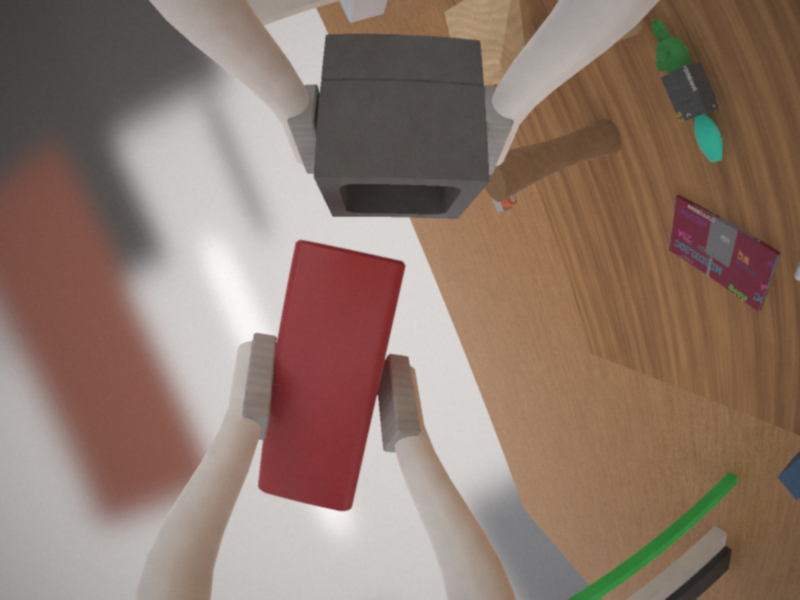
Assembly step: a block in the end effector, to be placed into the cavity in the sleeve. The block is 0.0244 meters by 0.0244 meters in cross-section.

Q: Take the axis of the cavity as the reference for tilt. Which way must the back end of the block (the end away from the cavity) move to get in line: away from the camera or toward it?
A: Toward it
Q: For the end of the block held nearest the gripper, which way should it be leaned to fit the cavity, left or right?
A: right
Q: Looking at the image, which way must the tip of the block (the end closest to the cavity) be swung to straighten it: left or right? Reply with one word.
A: left
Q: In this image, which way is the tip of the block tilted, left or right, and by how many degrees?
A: Right, 12 degrees
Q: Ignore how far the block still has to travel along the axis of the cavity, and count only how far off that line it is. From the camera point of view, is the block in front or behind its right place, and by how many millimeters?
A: Behind, 3.2 mm
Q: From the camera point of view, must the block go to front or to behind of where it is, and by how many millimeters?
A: To front, 3.2 mm
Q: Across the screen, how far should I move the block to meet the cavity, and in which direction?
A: 9.9 mm to the right
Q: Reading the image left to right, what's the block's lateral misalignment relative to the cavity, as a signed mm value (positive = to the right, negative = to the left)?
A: -9.9 mm
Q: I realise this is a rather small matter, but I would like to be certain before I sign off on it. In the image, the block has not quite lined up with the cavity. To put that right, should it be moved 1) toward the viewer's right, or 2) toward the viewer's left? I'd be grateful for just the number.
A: 1
